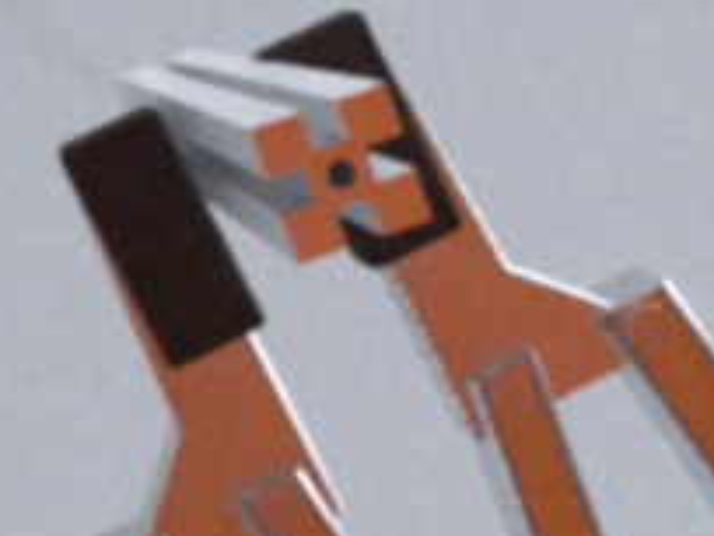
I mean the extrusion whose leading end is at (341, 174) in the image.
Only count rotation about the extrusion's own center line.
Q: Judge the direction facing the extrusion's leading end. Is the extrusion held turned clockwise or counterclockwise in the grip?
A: clockwise
